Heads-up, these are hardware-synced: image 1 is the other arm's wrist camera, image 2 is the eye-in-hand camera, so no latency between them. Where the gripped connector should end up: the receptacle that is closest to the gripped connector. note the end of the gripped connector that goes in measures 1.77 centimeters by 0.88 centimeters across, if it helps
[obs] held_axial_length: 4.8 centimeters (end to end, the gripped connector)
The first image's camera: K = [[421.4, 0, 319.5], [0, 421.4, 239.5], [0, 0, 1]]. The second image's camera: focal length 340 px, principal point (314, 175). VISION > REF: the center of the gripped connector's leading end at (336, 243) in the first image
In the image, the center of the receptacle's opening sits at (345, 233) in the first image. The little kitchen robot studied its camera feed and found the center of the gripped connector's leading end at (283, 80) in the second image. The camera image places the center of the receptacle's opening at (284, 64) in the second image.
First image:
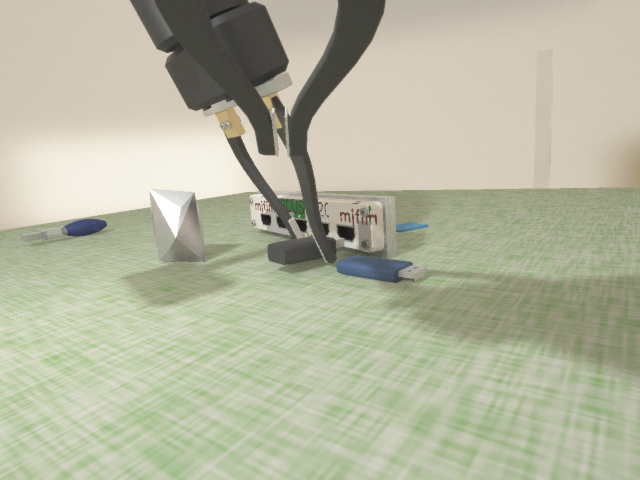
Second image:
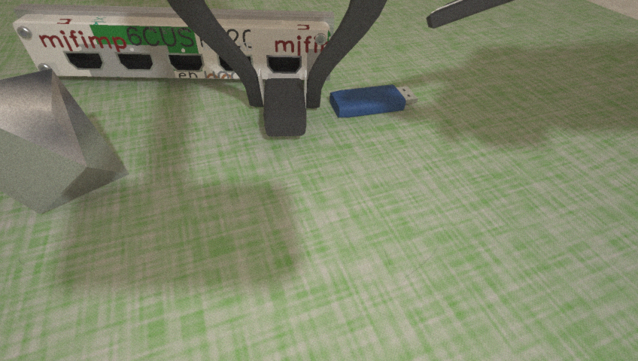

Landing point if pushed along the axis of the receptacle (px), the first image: (346, 241)
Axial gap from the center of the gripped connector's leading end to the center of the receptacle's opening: 9 mm
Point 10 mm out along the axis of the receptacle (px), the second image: (283, 73)
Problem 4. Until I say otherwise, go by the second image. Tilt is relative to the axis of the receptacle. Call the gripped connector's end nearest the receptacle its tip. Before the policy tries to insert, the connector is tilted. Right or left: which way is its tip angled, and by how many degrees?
Left, 3 degrees
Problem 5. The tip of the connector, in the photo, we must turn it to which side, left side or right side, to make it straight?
right
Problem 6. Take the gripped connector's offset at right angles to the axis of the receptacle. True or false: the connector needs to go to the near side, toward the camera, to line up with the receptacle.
True
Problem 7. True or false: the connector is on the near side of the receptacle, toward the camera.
False
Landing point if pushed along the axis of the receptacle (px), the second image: (284, 73)
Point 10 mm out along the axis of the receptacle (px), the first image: (334, 235)
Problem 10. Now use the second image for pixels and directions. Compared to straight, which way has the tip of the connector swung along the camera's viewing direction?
Away from the camera
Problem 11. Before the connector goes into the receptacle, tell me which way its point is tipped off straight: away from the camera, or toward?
Away
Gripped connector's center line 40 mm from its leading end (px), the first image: (286, 252)
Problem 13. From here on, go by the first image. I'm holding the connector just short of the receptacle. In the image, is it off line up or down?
down
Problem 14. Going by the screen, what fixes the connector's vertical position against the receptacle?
Bring it higher
